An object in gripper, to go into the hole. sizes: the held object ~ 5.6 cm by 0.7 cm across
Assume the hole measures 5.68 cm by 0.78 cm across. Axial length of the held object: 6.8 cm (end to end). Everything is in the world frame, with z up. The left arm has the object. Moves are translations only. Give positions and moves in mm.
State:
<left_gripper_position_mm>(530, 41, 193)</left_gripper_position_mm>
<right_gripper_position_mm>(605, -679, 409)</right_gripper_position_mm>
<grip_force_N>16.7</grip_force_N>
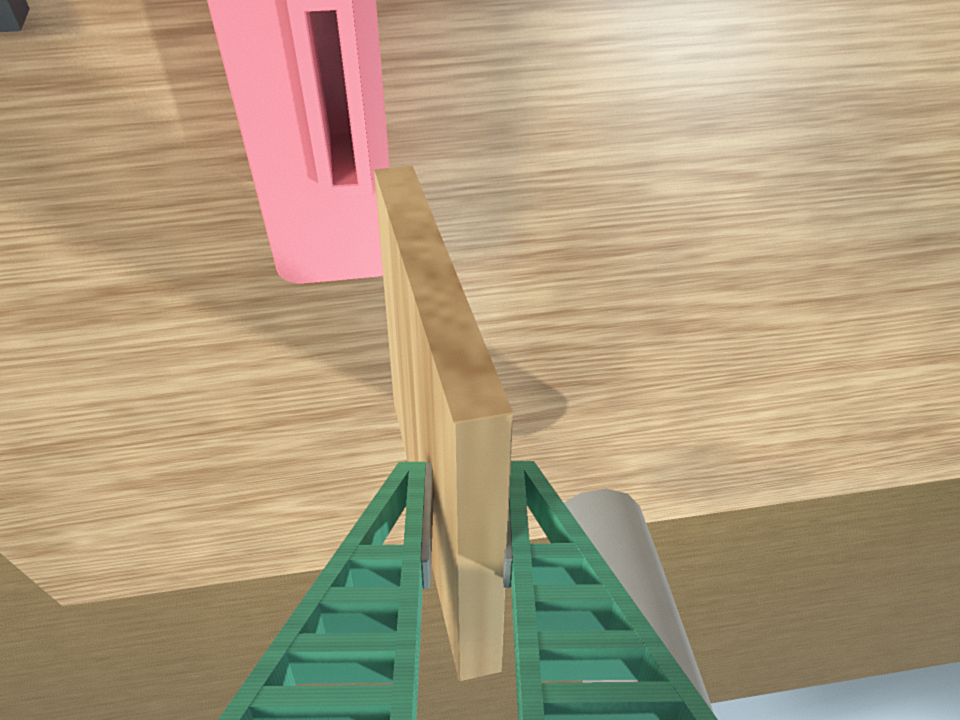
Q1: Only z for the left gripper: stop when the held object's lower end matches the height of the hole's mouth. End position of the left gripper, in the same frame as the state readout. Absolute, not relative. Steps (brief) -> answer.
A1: Now at (530, 41, 193)
Move by (0, 0, -90)
x: 530 + 0 = 530
y: 41 + 0 = 41
z: 193 - 90 = 103
Answer: (530, 41, 103)
